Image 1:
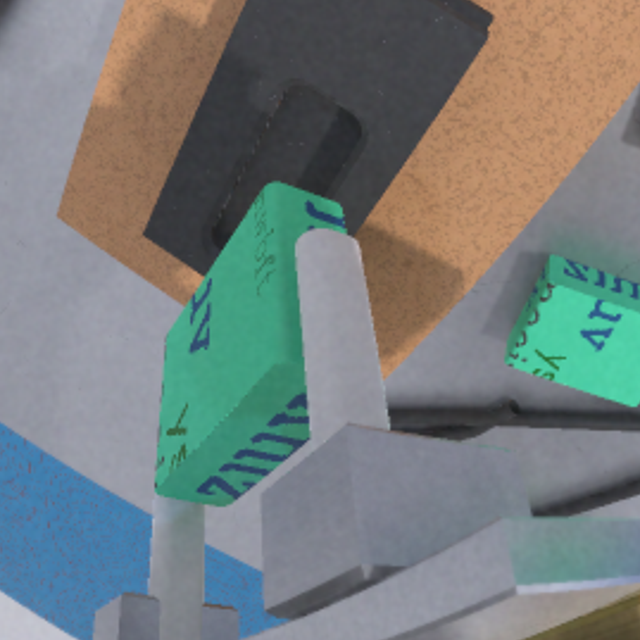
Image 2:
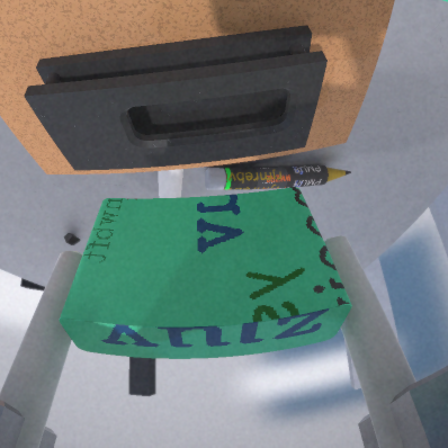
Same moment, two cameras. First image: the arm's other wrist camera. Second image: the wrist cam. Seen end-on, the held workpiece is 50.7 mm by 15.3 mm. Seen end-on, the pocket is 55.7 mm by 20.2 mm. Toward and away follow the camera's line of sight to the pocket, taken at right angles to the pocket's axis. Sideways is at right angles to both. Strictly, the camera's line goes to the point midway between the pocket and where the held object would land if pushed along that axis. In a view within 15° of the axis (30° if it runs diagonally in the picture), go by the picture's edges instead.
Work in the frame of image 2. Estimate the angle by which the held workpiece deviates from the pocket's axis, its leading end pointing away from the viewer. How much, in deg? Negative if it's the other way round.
26
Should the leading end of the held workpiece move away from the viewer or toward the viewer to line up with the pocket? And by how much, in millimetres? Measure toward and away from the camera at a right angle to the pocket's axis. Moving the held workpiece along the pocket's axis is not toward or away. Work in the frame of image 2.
Away, 6.2 mm
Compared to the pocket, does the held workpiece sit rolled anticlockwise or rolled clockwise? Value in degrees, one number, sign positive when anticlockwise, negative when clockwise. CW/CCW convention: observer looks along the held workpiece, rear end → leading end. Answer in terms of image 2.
-3
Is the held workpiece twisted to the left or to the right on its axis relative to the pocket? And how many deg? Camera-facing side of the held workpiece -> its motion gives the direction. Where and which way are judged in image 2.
Right, 3°
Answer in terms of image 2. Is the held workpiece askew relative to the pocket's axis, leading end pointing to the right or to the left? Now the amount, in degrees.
0°
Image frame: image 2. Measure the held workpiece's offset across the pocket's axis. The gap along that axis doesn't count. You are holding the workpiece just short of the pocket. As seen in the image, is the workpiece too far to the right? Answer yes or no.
No
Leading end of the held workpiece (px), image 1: (245, 280)
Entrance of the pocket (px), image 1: (276, 192)
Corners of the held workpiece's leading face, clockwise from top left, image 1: (269, 177), (347, 205), (227, 357), (162, 339)
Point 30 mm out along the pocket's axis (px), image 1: (223, 260)
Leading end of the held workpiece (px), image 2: (202, 218)
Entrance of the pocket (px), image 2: (210, 122)
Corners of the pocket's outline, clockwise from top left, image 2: (122, 111), (293, 90), (286, 128), (136, 146)
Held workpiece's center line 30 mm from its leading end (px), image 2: (205, 317)
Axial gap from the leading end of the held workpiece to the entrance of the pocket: 36.5 mm
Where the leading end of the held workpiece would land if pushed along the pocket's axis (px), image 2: (194, 112)
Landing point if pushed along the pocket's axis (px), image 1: (307, 192)
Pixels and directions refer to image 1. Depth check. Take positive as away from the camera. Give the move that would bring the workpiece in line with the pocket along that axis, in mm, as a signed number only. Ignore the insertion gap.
+5.3
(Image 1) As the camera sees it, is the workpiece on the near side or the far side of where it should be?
the near side
